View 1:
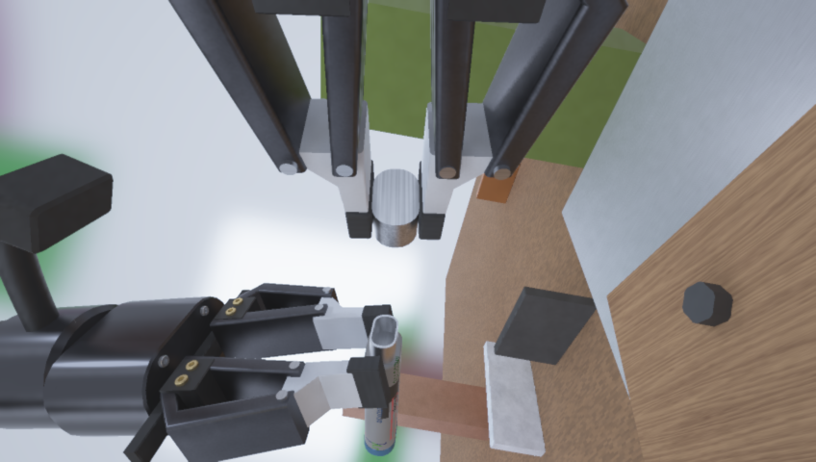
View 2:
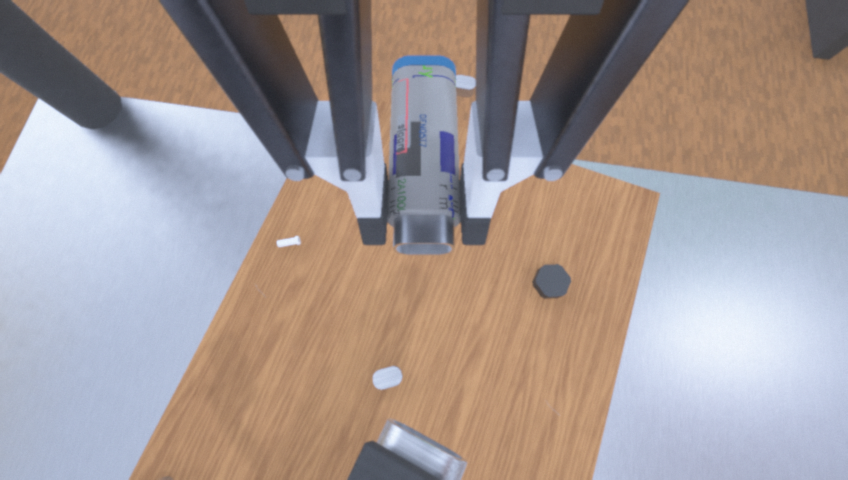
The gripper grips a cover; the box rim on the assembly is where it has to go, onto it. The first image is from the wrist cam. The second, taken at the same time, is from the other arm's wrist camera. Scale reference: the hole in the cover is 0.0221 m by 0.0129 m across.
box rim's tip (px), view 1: (384, 330)
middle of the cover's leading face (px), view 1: (395, 219)
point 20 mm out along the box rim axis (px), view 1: (385, 296)
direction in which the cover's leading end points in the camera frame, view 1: [-0.04, 0.56, 0.83]
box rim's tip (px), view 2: (424, 249)
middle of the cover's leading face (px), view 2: (427, 439)
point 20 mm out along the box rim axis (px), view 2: (424, 307)
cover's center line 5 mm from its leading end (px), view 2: (419, 456)
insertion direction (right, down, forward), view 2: [0.00, -0.93, 0.38]
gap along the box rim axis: 58 mm
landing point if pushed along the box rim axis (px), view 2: (426, 252)
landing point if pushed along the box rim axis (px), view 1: (390, 329)

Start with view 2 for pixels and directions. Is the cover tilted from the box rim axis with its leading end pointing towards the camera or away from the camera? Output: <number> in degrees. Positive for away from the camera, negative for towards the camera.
-1.5

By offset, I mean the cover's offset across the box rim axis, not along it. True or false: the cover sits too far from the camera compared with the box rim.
True

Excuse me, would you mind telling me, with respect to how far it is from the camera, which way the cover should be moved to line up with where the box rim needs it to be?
Nearer the camera

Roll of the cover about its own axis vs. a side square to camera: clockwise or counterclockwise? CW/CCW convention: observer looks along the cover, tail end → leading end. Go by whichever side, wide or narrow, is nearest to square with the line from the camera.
counterclockwise

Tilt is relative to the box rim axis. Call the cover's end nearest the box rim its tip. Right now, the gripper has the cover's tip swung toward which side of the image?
Right

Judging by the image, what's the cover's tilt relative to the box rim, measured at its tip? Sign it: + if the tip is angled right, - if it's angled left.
26.0°

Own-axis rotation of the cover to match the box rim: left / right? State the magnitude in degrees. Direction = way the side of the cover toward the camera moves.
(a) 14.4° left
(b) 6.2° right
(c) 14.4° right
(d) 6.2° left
b

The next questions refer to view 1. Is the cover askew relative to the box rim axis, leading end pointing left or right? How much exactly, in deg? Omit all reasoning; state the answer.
1.2° right
